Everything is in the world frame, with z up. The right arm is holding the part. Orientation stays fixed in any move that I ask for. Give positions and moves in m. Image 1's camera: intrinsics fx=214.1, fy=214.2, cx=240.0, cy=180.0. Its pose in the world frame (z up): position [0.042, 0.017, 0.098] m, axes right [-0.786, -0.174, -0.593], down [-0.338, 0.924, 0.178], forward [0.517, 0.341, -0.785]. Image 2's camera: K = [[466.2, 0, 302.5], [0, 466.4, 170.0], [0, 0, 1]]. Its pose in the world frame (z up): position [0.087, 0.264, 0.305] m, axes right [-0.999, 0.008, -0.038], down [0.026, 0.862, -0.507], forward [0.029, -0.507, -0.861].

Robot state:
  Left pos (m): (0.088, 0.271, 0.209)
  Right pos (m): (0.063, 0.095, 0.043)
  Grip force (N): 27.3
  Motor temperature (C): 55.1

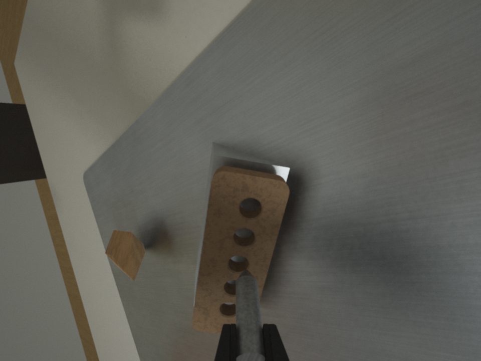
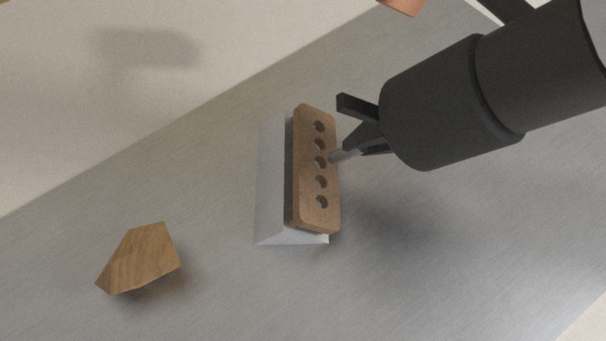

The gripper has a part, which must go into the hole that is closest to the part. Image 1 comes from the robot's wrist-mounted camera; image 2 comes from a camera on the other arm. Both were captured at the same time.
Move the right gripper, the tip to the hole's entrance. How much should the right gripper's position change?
(0.005, 0.000, -0.001)
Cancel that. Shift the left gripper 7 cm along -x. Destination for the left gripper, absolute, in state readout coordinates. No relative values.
(0.018, 0.271, 0.209)
